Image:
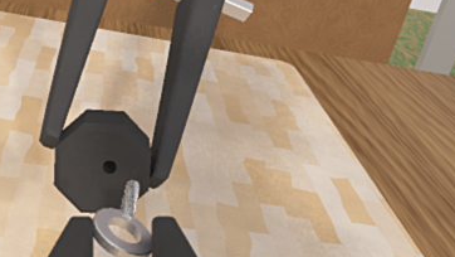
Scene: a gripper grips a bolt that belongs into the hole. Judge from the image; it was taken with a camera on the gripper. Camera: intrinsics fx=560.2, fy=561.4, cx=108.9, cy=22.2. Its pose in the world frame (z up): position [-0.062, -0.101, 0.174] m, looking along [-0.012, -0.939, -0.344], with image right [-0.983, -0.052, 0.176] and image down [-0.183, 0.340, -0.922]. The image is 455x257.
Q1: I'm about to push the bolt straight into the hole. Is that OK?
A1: No. Tilt the bolt's back end 7° right, pivoting on its tip. Move the bolt 7 mm left and 7 mm farther from the camera. Then guide it straight in.
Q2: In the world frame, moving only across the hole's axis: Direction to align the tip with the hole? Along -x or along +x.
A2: +x
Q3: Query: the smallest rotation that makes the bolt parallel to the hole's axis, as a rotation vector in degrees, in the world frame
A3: [2, -1, 7]
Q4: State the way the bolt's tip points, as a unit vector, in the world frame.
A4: [-0.12, -0.98, -0.15]
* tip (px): (132,186)
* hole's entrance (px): (109,167)
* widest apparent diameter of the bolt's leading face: 14 px
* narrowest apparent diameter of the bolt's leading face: 13 px
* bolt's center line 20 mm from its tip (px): (124,223)
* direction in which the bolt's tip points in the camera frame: [0.14, -0.18, 0.97]
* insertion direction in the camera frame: [0.02, -0.18, 0.98]
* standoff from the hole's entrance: 28 mm
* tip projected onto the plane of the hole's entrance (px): (131,147)
